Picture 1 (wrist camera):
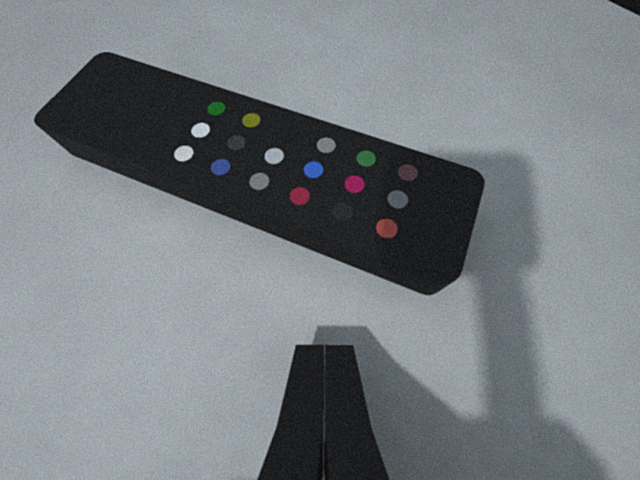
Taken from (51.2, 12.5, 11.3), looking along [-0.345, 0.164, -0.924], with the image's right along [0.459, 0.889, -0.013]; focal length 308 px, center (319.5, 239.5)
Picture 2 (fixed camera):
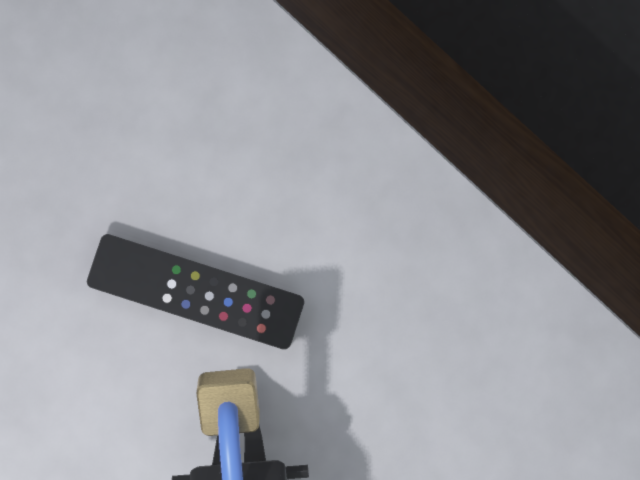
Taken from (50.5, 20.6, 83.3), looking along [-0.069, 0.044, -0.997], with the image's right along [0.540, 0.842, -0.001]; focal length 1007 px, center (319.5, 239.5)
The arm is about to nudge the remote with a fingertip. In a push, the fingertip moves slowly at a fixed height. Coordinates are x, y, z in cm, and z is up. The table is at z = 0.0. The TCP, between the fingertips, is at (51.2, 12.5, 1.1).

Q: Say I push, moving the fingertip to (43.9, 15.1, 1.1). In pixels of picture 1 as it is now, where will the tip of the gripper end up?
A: (296, 161)

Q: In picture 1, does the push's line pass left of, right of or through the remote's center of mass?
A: Right of it

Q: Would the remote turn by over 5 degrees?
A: Yes

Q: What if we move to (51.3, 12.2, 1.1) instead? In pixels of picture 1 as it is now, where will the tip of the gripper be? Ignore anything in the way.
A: (316, 374)
